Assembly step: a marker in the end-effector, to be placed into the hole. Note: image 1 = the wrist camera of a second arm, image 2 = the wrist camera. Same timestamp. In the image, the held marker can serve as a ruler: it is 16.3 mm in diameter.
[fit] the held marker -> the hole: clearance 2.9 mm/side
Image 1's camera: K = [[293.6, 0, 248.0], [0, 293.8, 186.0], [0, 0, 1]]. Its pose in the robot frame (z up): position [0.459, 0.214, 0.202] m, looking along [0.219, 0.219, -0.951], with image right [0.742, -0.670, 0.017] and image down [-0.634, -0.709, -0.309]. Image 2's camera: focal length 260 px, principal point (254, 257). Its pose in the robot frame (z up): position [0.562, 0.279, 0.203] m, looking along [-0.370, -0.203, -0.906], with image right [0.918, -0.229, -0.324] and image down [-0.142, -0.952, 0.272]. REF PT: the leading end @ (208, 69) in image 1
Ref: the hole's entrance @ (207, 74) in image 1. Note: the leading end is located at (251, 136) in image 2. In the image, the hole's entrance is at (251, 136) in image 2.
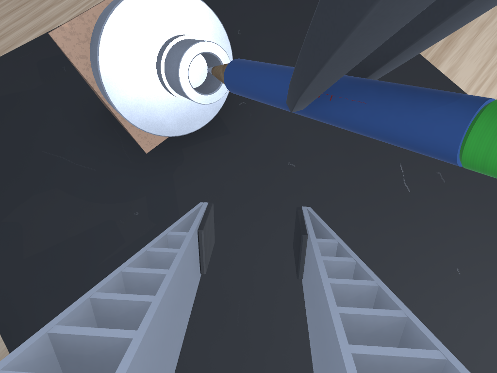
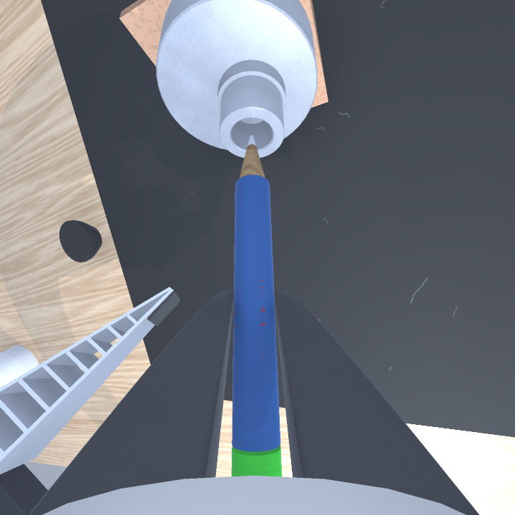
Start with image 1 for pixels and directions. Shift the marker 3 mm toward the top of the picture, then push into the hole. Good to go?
No. That move goes the wrong way. Move the marker 3 mm toward the bottom of the picture. Then guide it straight in.
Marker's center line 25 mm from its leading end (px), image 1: (232, 75)
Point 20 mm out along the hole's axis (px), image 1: (224, 79)
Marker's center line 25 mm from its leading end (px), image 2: (252, 176)
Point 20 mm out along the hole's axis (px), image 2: (251, 167)
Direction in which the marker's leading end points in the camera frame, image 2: [-0.01, -0.94, 0.35]
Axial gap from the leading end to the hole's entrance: 3 mm
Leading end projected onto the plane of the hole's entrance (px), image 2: (251, 132)
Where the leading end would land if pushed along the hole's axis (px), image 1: (206, 69)
